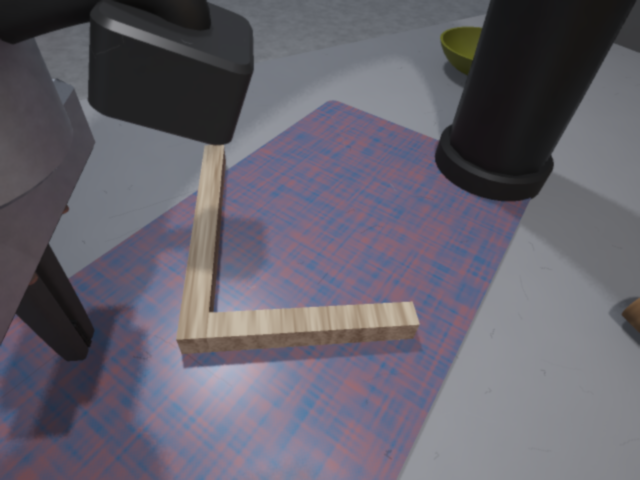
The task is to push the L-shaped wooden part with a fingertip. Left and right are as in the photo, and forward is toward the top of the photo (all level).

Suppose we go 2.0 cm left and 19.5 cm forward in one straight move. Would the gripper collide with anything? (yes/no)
no
